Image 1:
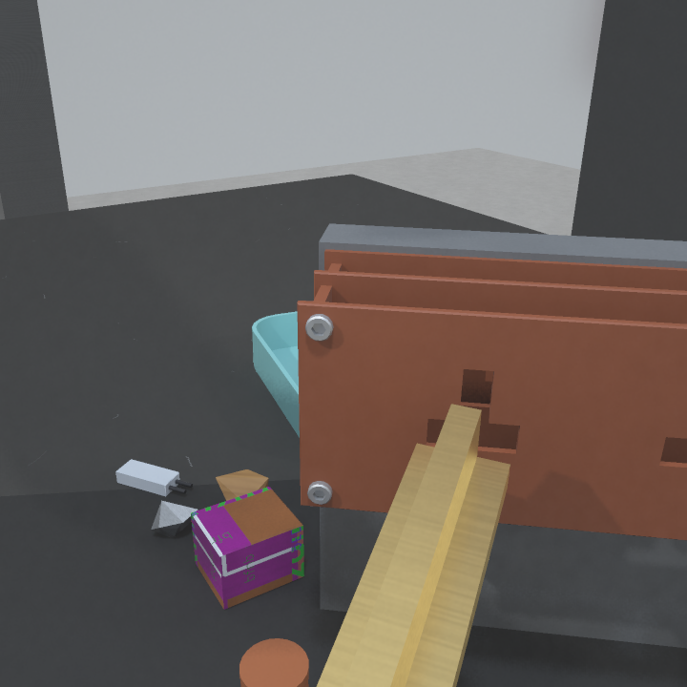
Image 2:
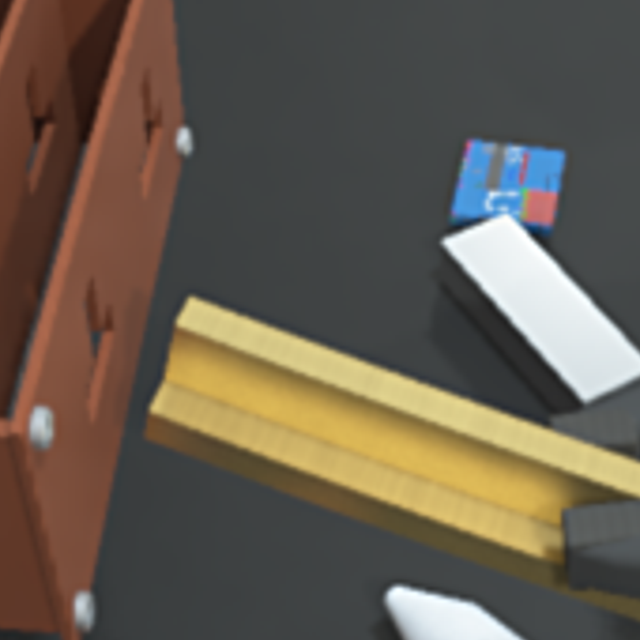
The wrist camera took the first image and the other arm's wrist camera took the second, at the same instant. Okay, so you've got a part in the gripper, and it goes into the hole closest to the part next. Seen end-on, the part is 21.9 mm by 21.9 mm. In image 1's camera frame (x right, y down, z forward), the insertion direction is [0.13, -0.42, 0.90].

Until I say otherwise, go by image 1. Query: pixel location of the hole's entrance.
(474, 411)
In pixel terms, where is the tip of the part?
(463, 443)
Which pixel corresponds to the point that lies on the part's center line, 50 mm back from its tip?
(398, 633)
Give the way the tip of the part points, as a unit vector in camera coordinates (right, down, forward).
[0.34, -0.57, 0.75]
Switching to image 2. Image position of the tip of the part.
(175, 352)
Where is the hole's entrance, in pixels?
(95, 334)
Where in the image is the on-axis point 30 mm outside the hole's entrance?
(269, 343)
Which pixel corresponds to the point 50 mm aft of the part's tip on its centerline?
(452, 457)
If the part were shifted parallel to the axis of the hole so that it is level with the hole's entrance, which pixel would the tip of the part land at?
(93, 348)
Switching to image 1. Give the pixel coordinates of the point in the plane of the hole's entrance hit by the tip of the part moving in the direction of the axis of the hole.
(462, 412)
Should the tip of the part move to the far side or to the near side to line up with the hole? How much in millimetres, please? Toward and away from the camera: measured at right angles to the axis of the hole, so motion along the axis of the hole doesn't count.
near side, 0.1 mm
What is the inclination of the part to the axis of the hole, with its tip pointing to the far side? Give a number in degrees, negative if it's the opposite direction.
-11
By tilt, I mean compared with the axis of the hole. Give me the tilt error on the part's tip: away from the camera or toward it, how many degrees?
Toward the camera, 11°
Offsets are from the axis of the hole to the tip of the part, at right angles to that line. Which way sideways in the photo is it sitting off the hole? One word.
left
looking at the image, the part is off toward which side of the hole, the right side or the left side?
the left side
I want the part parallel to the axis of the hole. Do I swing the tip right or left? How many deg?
left, 14 degrees
